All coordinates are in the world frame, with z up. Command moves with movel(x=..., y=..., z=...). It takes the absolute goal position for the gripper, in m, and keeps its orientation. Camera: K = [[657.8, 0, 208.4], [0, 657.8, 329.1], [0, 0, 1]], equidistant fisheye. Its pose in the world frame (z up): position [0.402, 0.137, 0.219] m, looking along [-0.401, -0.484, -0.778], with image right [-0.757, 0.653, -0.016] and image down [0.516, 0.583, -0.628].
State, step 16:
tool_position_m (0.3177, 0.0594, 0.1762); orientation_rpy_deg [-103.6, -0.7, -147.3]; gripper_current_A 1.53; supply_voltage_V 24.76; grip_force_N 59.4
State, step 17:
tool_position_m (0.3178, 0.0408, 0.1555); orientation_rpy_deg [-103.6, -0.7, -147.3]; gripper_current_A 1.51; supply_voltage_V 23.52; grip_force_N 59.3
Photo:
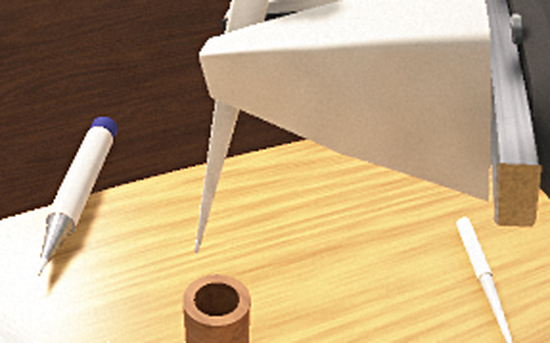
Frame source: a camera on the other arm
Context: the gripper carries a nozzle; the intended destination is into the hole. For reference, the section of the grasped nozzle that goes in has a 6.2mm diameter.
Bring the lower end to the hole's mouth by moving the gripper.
movel(x=0.3146, y=0.0449, z=0.1377)

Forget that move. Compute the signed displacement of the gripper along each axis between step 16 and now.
(0.0001, -0.0186, -0.0207)

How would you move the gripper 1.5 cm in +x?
movel(x=0.3328, y=0.0408, z=0.1555)
